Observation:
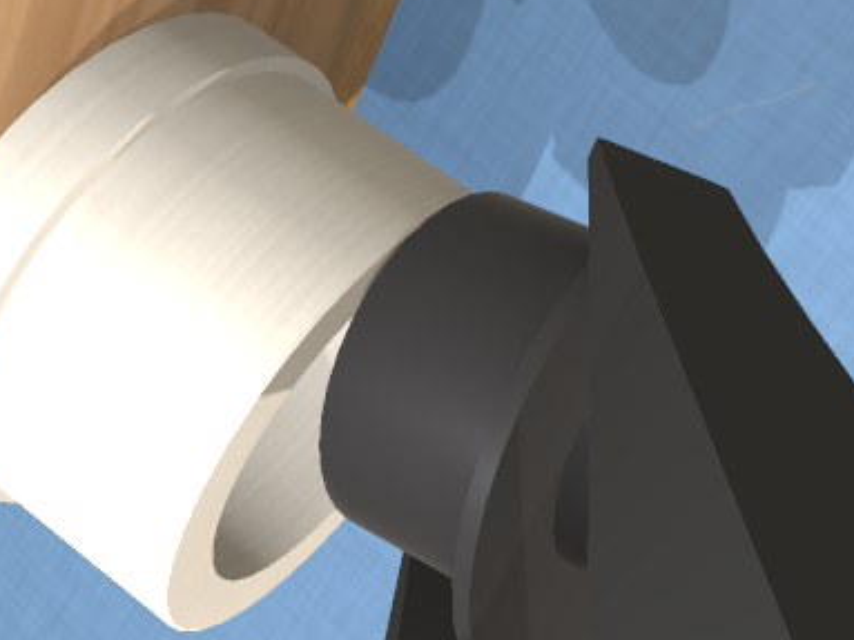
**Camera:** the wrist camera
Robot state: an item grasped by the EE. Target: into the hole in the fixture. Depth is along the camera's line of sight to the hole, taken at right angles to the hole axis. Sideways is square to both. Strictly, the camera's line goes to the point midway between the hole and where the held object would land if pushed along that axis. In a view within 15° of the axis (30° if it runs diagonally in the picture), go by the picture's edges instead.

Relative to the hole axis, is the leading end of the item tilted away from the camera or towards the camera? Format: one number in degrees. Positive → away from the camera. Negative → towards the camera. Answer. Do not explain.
16

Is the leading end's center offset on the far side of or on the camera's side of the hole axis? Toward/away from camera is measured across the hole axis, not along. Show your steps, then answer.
Leading end at (441, 360), hole at (349, 416)
Gap along the axis ≈ 6.3 mm
Pushed straight in, it lands at (397, 328)
Its miss has a component of 12.9 px towards the camera
Scale that way ≈ 2.54 px/mm
Offset = 12.9 / 2.54 = 5.1 mm
Answer: Camera's side

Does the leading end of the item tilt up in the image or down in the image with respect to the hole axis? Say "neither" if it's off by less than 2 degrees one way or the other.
Down

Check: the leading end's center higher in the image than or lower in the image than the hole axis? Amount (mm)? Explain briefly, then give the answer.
Leading end at (441, 360), hole at (349, 416)
Gap along the axis ≈ 6.3 mm
Pushed straight in, it lands at (397, 328)
Its miss has a component of 99.4 px up in the image
Scale that way ≈ 9.03 px/mm
Offset = 99.4 / 9.03 = 11.0 mm
Answer: 11.0 mm higher
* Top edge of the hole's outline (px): (463, 259)
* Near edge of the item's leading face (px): (360, 303)
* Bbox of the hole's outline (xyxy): [212, 253, 468, 580]
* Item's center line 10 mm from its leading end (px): (514, 394)
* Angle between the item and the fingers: 56 degrees
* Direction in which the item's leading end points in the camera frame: [-0.83, -0.31, 0.46]
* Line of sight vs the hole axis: 74 degrees
